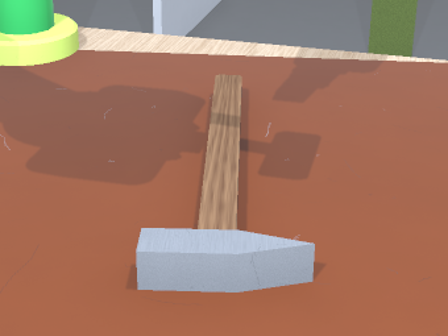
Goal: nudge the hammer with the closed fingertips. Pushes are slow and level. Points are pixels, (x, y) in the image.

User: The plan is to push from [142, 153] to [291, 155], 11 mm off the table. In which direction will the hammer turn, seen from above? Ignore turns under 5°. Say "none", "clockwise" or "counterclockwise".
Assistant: clockwise

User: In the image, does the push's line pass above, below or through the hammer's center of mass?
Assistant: Above it

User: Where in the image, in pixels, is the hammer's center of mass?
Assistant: [211, 239]

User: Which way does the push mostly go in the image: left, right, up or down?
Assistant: right
